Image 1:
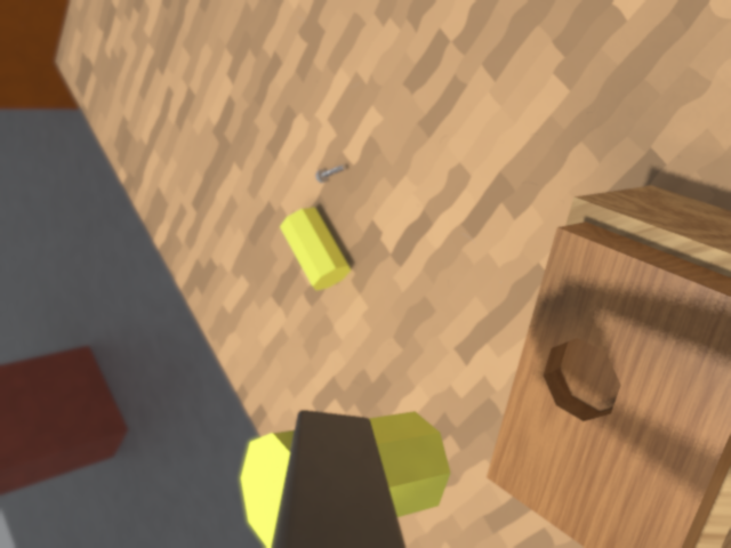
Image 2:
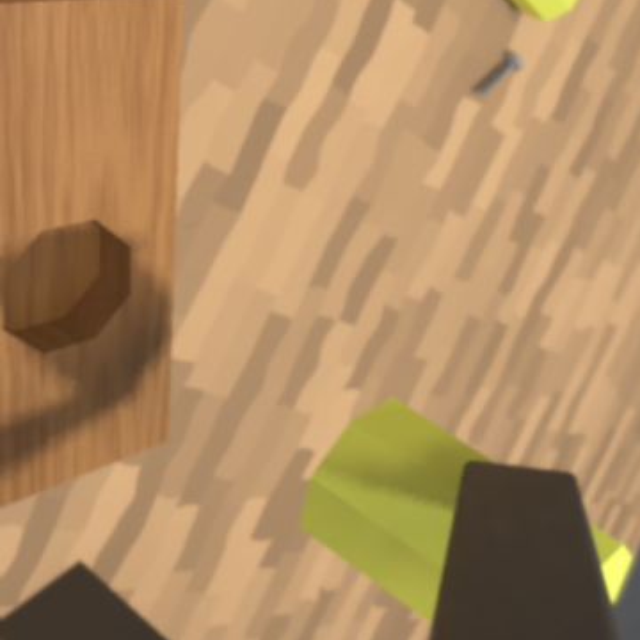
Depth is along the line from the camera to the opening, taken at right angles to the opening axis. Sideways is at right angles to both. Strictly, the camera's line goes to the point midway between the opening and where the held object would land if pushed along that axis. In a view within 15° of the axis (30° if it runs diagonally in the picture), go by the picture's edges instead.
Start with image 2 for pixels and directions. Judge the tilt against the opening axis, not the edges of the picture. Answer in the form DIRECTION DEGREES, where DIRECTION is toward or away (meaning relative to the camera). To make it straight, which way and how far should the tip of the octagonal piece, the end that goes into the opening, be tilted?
away 10

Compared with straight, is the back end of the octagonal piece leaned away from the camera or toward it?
Away from the camera

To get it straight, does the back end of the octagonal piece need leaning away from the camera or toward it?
Toward the camera

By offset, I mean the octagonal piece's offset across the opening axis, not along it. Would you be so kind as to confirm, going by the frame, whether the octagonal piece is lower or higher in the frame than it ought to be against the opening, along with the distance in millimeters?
Higher, 2.0 mm

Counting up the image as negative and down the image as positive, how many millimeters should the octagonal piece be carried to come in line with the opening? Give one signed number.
+2.0 mm
